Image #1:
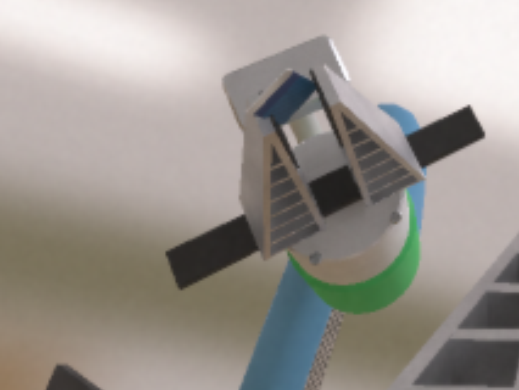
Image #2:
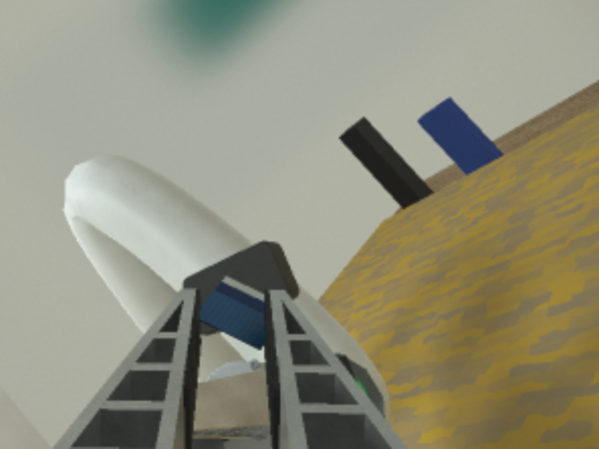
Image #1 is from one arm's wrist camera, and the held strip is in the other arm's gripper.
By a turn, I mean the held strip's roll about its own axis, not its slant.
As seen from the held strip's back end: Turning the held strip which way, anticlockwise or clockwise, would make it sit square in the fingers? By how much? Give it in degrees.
20 deg anticlockwise
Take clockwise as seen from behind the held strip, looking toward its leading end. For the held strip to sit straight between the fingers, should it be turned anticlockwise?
Yes
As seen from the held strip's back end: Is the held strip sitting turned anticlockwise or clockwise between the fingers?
Clockwise
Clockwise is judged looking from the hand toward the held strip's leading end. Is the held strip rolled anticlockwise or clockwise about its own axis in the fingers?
Clockwise
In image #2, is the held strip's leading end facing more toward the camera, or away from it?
Away
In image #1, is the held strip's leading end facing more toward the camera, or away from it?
Toward
